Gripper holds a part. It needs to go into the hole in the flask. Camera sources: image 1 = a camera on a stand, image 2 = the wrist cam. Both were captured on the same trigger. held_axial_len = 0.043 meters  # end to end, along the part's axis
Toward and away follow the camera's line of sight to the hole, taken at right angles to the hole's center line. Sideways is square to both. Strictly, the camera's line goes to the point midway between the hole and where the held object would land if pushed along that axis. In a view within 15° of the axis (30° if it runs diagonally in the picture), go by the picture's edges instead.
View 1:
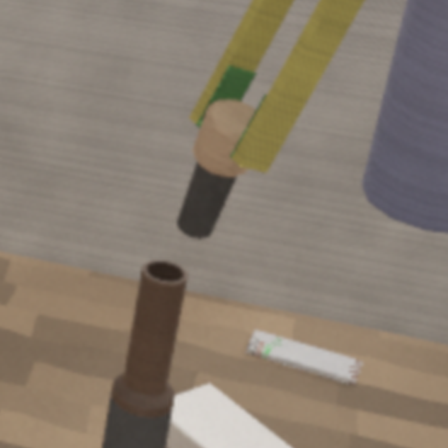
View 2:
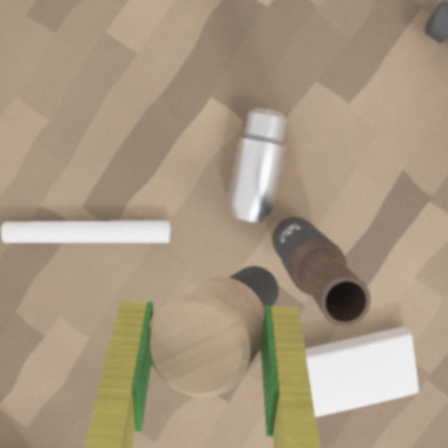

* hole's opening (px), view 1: [164, 271]
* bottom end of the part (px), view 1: [194, 225]
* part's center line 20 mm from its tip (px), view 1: [213, 177]
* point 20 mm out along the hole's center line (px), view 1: [174, 217]
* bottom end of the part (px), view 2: [254, 289]
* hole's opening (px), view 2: [345, 301]
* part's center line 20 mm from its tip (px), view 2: [232, 311]
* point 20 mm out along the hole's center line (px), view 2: [362, 321]
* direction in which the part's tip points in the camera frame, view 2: [0.30, -0.17, 0.94]
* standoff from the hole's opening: 35.4 mm
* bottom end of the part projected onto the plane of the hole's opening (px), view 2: [246, 259]
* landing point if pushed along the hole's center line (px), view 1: [176, 325]
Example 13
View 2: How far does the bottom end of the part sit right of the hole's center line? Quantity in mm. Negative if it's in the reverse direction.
-27.7
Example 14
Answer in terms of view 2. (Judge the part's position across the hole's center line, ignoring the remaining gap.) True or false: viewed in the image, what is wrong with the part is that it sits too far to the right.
False
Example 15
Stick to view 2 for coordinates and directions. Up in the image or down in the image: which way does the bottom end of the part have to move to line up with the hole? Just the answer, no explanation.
down
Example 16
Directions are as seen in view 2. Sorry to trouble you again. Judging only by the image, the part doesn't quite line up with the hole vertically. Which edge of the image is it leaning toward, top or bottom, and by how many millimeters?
Top, 11.5 mm
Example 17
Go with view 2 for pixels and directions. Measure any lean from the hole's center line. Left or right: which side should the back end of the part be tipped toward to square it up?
Right
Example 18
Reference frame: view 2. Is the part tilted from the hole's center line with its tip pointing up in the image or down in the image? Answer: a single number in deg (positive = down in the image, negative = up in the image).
1
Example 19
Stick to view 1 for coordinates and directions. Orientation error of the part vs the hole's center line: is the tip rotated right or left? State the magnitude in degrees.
8° left
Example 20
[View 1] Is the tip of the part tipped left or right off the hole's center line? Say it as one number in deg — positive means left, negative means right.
8
